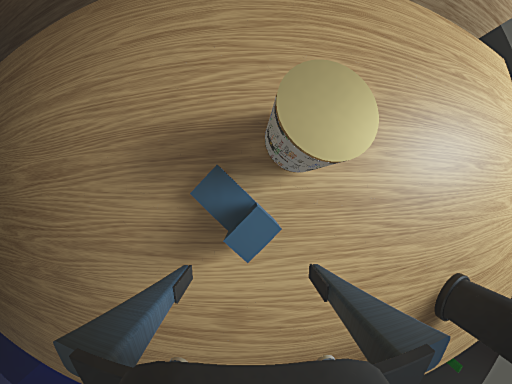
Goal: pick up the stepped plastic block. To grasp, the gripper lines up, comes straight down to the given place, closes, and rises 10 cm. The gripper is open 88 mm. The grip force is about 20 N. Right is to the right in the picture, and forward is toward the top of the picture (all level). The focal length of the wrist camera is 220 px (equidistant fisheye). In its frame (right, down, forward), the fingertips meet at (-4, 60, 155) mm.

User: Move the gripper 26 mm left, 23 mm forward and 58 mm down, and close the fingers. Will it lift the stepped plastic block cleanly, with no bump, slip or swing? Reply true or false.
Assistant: false

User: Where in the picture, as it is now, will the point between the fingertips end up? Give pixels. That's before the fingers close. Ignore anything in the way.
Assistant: (223, 228)

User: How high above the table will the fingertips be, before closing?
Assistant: 29 mm

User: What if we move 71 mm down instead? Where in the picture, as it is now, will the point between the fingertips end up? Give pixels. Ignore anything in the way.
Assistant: (250, 247)

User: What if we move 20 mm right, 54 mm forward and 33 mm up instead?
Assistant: (285, 203)

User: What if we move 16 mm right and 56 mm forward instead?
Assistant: (273, 198)

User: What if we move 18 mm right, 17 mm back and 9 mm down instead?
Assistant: (273, 287)

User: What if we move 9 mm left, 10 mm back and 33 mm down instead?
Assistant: (240, 268)

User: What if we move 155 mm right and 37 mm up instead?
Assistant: (445, 267)

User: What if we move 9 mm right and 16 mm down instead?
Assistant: (262, 265)

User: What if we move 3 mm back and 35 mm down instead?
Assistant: (250, 260)
